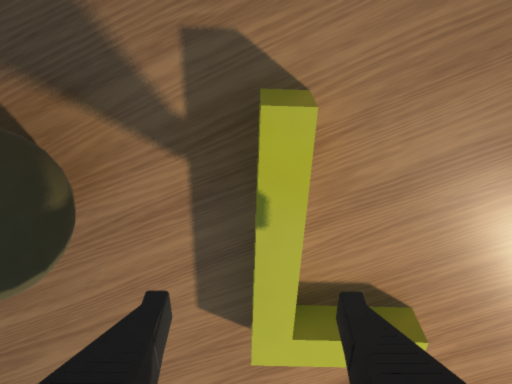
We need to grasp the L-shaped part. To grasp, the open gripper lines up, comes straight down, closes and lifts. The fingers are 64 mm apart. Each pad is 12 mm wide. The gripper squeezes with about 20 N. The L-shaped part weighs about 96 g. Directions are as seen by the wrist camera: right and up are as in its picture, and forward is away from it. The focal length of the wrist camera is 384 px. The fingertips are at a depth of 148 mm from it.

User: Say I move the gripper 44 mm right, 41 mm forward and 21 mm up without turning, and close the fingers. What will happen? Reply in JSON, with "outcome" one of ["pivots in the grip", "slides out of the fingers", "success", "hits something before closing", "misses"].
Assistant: {"outcome": "hits something before closing"}

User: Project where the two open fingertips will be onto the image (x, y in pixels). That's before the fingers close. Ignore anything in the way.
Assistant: (279, 236) and (409, 237)

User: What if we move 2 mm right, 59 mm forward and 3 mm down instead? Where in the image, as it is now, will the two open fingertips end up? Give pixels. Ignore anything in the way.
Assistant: (198, 278) and (317, 278)

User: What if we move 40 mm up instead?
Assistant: (171, 201) and (337, 202)
